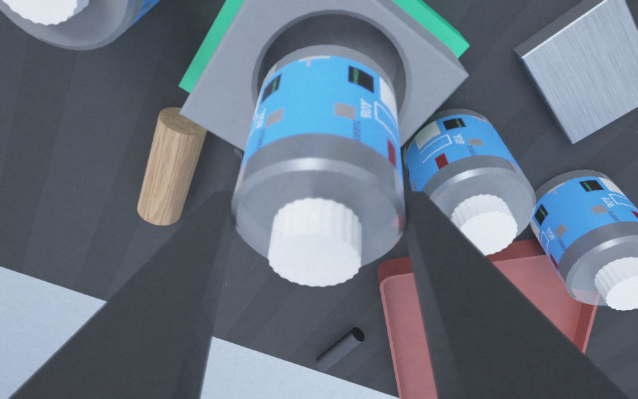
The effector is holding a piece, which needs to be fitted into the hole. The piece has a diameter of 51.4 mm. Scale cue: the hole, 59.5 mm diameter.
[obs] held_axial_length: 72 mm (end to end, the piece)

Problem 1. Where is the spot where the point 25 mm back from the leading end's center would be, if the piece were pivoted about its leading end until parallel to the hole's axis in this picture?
[328, 136]

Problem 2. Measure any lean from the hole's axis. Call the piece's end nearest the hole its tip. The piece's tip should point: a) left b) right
a

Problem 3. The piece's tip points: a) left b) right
b

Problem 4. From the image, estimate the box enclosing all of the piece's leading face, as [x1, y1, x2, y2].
[266, 47, 389, 150]

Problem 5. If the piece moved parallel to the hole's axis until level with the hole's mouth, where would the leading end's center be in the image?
[327, 95]

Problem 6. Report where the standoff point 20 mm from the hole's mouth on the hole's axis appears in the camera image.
[332, 116]

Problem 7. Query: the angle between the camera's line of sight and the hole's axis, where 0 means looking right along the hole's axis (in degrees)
24.0°

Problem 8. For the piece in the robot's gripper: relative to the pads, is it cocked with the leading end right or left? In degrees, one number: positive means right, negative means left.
3.6

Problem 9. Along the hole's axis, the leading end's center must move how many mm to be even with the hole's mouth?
7.8 mm

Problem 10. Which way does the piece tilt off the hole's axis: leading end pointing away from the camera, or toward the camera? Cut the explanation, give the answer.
toward

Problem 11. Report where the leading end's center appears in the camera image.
[327, 104]

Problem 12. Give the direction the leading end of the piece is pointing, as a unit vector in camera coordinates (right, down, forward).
[0.06, -0.74, 0.67]

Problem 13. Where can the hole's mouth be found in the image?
[331, 93]

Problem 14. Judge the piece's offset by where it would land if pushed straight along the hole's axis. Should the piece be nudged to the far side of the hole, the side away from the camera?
No

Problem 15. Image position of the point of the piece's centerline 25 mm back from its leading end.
[324, 147]

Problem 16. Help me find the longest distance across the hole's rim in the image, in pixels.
151 px

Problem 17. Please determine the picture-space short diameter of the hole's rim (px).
141 px
